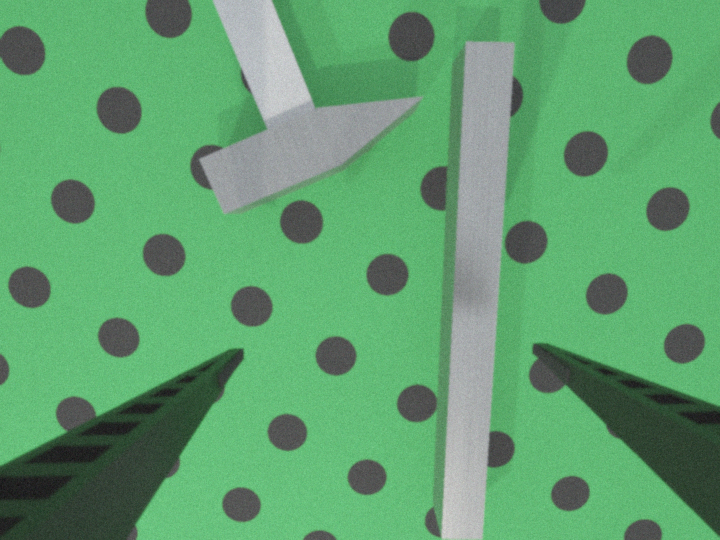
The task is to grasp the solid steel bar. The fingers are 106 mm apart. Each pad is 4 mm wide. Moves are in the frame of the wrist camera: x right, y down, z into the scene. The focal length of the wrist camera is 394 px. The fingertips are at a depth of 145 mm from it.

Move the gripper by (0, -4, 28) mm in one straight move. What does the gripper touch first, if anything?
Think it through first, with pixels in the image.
Path of the gripper's tip: (388, 350) to (383, 328)
Height above the table: 58 mm to 31 mm
Nothing is in the way.
Answer: Nothing

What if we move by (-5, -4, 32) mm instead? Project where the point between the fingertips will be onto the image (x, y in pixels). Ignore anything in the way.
(372, 327)

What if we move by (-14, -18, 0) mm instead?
(349, 300)
